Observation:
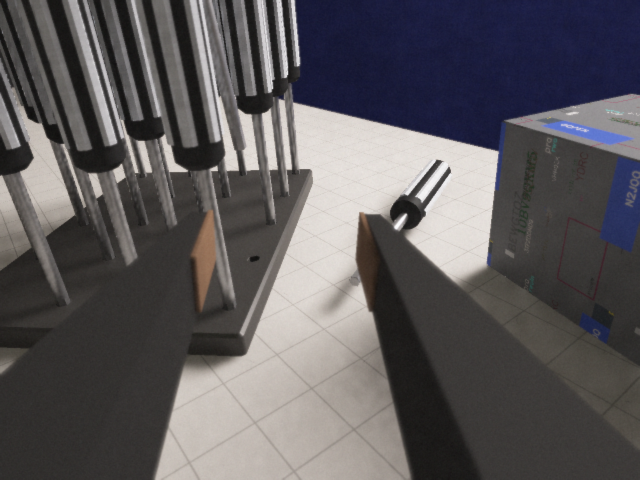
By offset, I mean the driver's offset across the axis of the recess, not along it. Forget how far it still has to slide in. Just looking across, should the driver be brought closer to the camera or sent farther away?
farther away
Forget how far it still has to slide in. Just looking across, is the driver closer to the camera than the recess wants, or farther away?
closer
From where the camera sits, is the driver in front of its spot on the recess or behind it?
in front
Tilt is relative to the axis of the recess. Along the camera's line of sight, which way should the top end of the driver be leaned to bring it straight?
Toward the camera
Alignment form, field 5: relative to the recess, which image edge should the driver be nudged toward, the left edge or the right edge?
Left edge
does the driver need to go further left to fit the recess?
yes
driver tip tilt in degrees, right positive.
5
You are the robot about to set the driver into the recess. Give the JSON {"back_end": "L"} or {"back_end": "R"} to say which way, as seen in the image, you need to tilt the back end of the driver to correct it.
{"back_end": "R"}
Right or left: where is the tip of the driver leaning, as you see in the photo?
right
